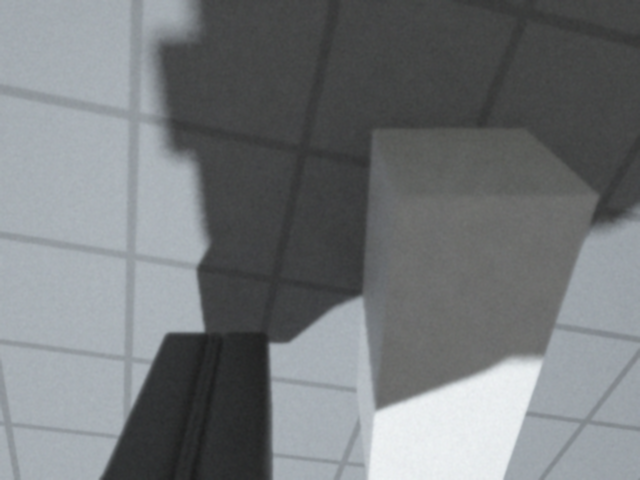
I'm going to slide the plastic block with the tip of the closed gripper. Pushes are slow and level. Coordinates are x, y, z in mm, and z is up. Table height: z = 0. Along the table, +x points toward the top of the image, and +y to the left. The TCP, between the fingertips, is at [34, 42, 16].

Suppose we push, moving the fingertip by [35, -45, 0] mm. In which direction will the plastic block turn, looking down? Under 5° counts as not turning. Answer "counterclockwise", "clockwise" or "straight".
clockwise
